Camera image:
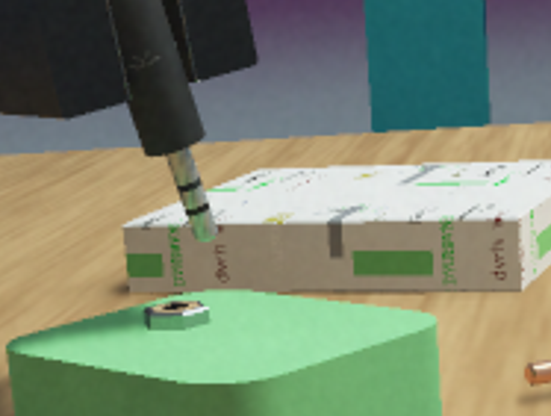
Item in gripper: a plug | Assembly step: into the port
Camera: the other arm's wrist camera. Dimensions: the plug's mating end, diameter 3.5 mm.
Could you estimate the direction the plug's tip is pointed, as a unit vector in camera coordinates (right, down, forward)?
[0.30, 0.86, 0.42]
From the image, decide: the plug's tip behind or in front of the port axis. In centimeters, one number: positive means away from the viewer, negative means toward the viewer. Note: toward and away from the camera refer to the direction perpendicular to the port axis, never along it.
+0.18
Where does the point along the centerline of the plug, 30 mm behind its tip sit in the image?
(135, 30)
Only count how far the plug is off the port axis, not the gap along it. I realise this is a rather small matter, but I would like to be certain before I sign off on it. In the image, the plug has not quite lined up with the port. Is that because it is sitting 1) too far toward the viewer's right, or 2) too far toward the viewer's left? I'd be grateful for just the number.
1
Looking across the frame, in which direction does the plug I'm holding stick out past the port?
To the right.
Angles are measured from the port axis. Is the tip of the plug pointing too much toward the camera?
No
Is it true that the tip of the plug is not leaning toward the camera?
Yes
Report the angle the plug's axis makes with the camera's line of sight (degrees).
73.2 deg
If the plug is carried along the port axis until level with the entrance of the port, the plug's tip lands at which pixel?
(213, 301)
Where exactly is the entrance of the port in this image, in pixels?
(175, 307)
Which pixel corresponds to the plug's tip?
(207, 238)
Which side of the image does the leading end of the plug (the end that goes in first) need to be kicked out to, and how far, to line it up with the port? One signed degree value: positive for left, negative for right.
13.3°
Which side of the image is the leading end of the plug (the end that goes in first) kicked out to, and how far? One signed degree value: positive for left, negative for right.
-13.3°
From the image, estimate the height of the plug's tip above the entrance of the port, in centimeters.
0.88 cm
